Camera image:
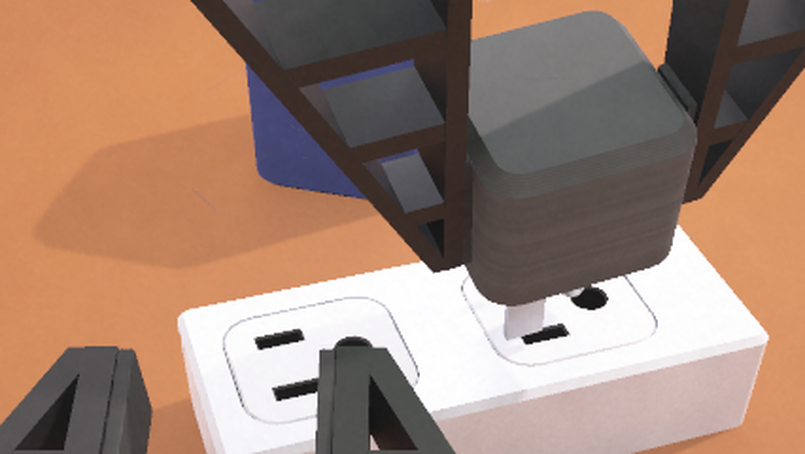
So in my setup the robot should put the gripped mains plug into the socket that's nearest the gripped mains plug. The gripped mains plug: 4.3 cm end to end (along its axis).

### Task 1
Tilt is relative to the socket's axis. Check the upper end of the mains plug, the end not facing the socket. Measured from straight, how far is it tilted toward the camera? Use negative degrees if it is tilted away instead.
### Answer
10°
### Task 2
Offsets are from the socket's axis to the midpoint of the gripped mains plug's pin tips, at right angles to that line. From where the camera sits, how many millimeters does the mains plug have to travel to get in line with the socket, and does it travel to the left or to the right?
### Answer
3.6 mm, to the right
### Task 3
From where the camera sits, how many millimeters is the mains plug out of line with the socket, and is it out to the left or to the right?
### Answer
3.6 mm, to the left
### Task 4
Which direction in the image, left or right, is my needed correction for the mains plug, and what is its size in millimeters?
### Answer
Right, 3.6 mm
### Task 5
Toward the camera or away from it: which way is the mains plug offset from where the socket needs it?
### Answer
Toward
